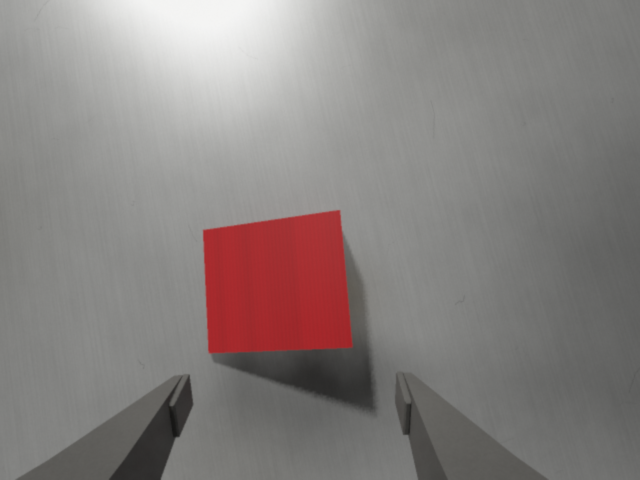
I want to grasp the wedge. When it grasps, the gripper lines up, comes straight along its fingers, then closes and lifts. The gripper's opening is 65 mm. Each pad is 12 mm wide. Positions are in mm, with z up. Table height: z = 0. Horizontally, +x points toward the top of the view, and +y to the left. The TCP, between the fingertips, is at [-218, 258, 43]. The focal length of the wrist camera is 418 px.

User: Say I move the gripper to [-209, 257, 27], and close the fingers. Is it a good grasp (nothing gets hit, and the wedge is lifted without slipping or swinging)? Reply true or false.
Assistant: false

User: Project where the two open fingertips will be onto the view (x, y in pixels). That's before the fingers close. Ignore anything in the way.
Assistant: [208, 353] and [388, 351]

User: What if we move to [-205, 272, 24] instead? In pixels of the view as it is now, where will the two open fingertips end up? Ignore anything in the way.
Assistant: [173, 341] and [348, 339]

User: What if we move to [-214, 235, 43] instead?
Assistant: [262, 377] and [465, 374]

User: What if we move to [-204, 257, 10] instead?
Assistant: [221, 333] and [382, 331]

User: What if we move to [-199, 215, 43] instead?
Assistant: [327, 328] and [528, 326]

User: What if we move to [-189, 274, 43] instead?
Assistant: [146, 297] and [344, 294]
